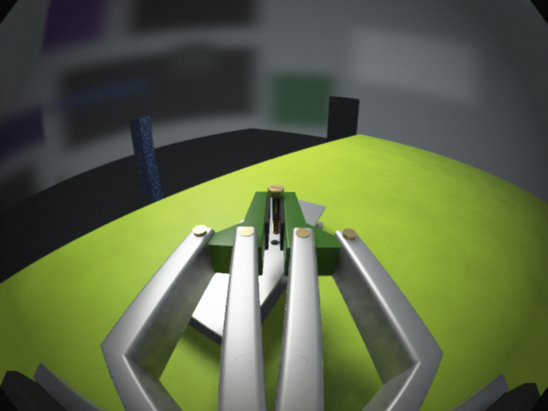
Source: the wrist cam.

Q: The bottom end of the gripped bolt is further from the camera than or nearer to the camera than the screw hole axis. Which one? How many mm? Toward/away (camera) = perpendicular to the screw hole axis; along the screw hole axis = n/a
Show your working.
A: Bottom at [276, 232], screw hole at [275, 242]
Gap along the axis ≈ 12.1 mm
Pushed straight in, it lands at [276, 250]
Its miss has a component of 7.8 px nearer to the camera
Scale that way ≈ 1.14 px/mm
Offset = 7.8 / 1.14 = 6.8 mm
Answer: nearer, 6.8 mm

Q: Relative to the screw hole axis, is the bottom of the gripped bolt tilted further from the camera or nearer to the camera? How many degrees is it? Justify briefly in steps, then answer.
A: Bottom at [276, 232]
20 mm back along its center line: [275, 197]
If it were straight, that would be at [277, 197]
The difference has a component of 0.6 px nearer to the camera
At about 0.96 px/mm, that's 0.6 / 0.96 = 0.6 mm
Its upper end leans asin(0.6 / 20) = 2° that way, so its bottom points further from the camera
Answer: further, 2°

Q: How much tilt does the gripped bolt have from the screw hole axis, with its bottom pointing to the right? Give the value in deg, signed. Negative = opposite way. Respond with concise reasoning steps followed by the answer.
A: Bottom at [276, 232]
20 mm back along its center line: [275, 197]
If it were straight, that would be at [277, 197]
The difference has a component of 1.1 px to the left
At about 2.18 px/mm, that's 1.1 / 2.18 = 0.5 mm
Its upper end leans asin(0.5 / 20) = 1° that way, so its bottom points to the right
Answer: 1

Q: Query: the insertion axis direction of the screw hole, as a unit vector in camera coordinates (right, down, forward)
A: [-0.01, 0.88, 0.48]

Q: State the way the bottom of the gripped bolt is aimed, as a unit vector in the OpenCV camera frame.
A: [0.02, 0.86, 0.50]
